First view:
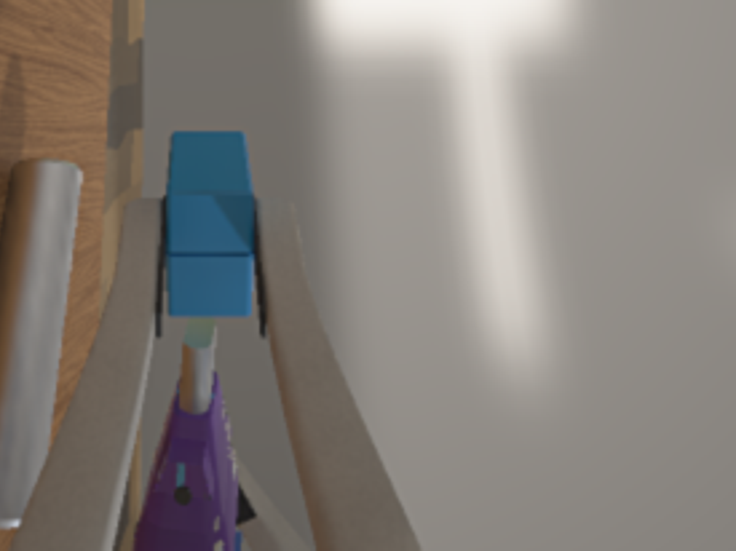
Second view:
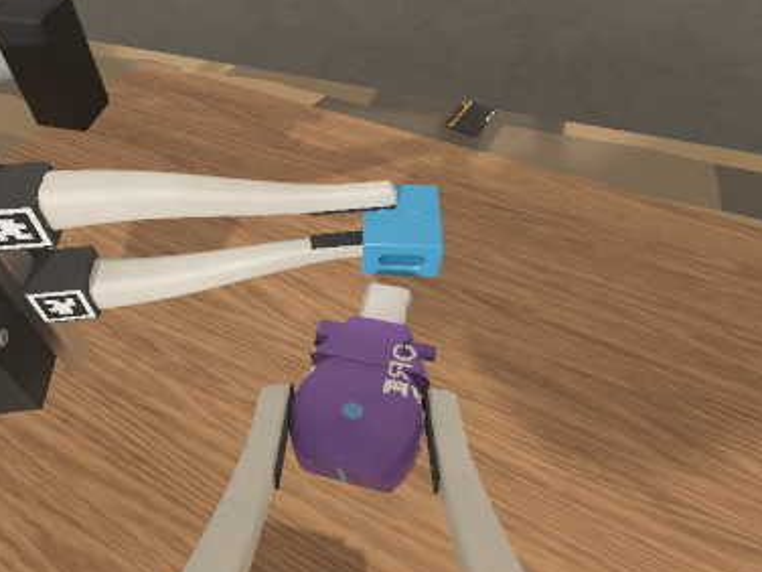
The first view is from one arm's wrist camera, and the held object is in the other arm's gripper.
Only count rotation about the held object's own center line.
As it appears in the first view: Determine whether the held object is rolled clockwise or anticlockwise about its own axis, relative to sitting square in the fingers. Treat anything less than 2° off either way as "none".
clockwise
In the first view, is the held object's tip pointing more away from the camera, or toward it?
toward
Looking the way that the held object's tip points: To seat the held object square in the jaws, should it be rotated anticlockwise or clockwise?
clockwise
